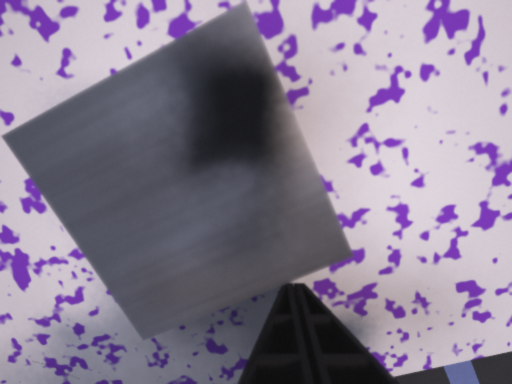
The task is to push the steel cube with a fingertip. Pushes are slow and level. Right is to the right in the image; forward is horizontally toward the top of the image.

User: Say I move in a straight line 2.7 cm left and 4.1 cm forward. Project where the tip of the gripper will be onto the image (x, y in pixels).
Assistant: (207, 186)

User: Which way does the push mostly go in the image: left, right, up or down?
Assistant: up

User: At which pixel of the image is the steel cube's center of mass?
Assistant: (209, 173)

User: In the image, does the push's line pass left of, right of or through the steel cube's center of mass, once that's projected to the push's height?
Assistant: Left of it

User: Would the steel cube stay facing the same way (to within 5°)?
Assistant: No.
